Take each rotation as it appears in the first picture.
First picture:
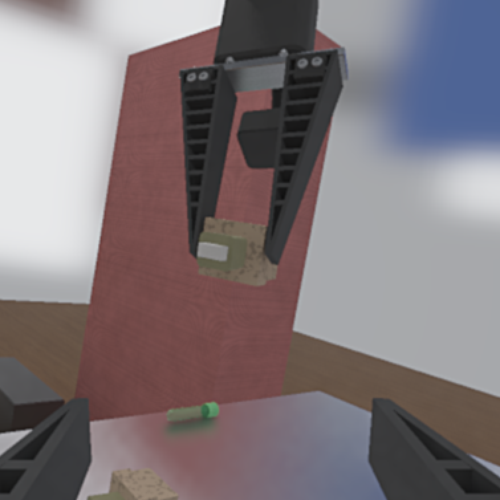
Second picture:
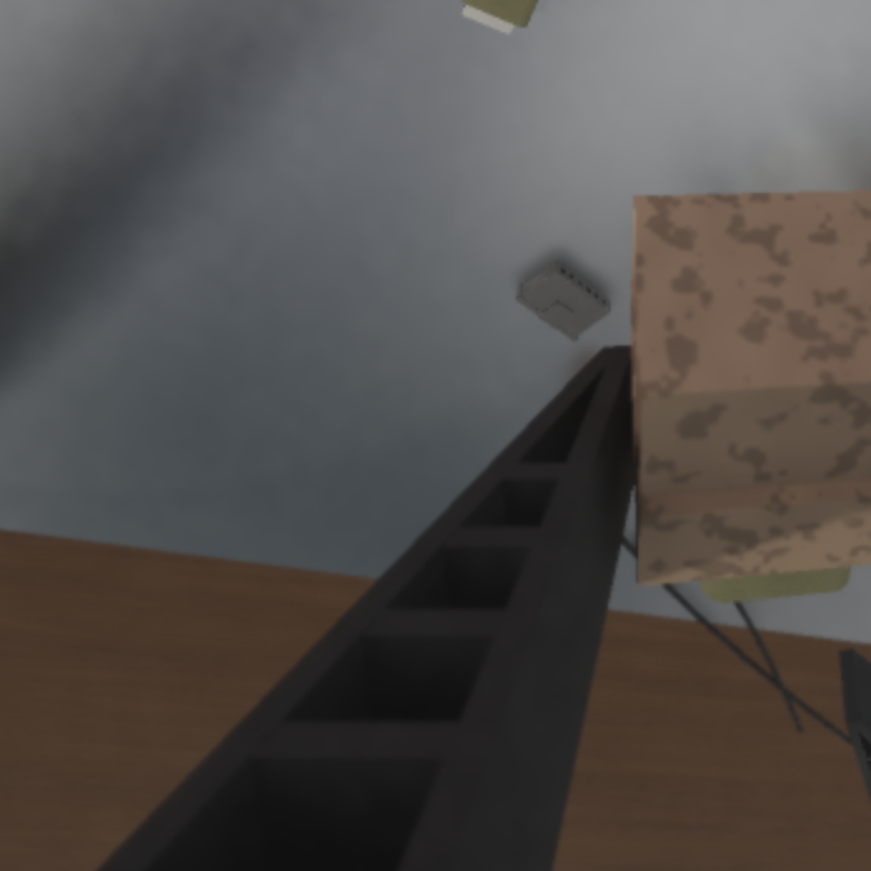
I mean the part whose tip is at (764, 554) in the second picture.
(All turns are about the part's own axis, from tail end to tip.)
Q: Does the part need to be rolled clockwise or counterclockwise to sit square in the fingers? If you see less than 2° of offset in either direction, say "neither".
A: counterclockwise
